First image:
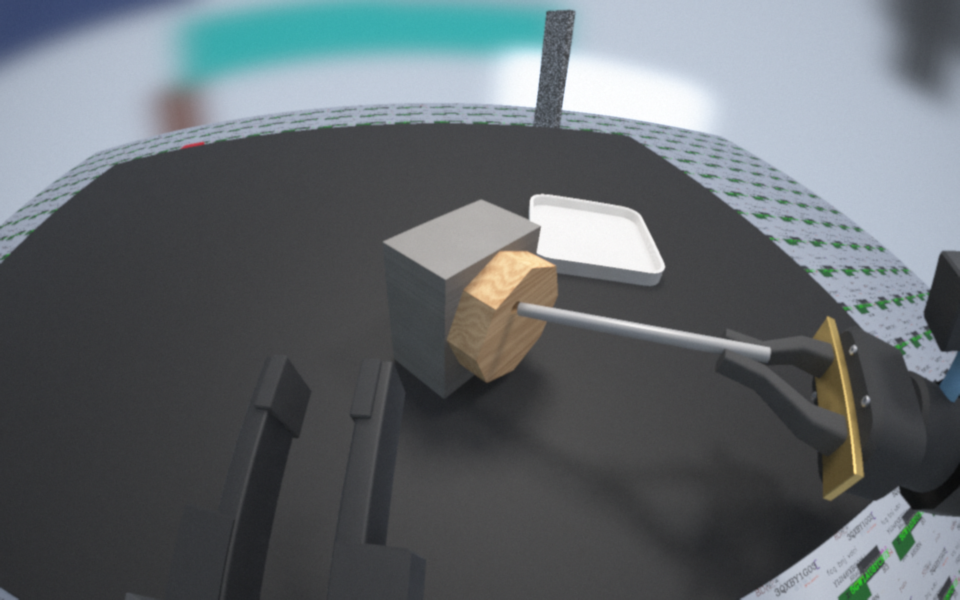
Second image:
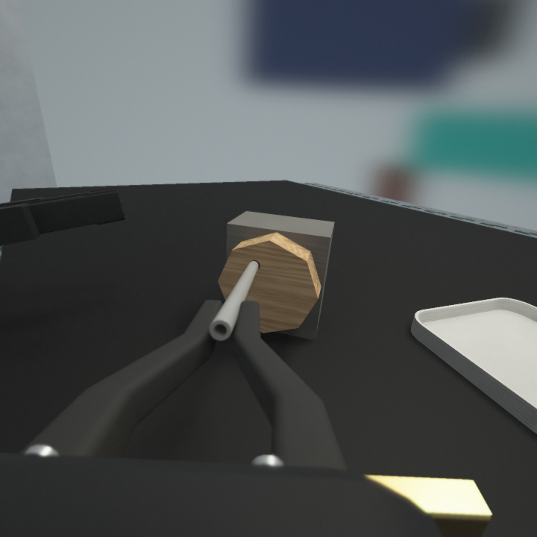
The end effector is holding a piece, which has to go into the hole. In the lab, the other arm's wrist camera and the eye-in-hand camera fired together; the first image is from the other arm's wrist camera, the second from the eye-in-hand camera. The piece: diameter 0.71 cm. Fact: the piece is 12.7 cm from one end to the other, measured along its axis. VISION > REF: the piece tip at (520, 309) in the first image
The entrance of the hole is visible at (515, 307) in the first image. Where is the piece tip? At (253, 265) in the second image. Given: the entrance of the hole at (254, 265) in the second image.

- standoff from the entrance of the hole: 2.8 mm
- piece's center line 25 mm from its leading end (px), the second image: (250, 272)
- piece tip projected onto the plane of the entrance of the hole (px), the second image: (254, 264)

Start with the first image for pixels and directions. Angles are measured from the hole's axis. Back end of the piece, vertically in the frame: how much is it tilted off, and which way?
17.9°, up

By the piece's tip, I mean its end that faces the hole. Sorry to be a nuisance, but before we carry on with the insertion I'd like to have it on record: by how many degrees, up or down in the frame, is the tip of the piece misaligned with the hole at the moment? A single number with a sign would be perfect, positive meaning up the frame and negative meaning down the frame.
-17.9°
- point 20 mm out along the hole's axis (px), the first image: (546, 326)
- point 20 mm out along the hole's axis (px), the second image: (246, 276)
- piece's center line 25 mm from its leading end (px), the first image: (565, 317)
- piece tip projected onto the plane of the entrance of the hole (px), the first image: (515, 306)
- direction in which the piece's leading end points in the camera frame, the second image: [0.03, -0.17, 0.98]

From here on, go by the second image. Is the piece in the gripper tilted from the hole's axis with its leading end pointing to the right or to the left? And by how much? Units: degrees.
12.4° left

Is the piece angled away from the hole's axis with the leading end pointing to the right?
no
